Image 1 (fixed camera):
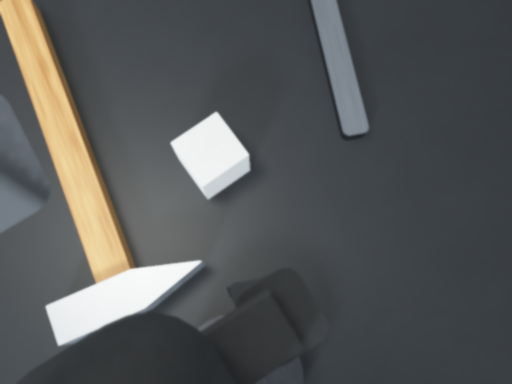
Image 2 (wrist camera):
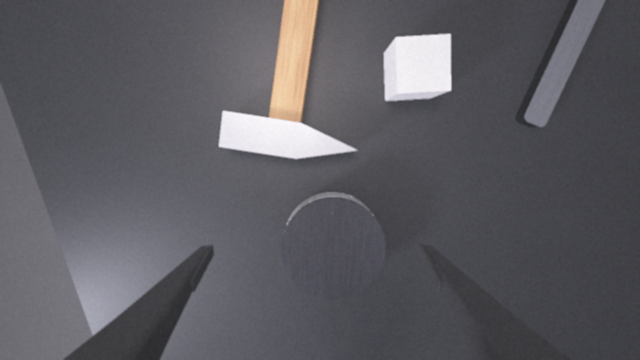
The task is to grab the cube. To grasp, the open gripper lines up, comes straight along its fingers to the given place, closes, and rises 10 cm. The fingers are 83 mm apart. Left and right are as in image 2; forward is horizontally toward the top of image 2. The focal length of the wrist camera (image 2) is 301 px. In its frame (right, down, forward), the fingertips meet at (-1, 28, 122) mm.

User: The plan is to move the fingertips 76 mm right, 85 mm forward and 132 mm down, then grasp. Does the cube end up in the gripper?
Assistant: Yes
